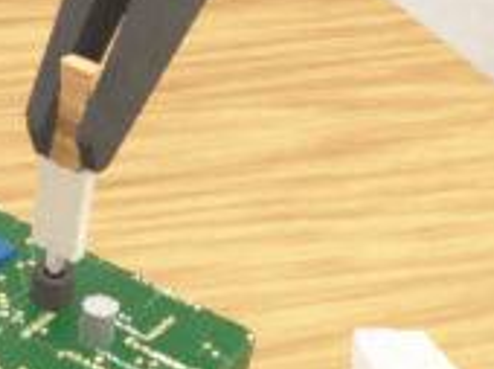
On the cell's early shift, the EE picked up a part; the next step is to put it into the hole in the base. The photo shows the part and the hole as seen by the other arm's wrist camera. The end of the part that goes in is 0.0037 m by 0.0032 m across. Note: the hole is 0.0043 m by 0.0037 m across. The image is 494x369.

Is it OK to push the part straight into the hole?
Yes. It's lined up and straight, so guide it straight in.

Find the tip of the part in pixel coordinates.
(54, 270)

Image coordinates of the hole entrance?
(54, 271)

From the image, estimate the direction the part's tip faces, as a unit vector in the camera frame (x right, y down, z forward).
[-0.10, 0.80, 0.59]

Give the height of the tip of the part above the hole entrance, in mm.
0.2

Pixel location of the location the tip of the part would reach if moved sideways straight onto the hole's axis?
(54, 271)

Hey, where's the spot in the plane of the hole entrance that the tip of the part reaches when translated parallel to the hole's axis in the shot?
(54, 271)
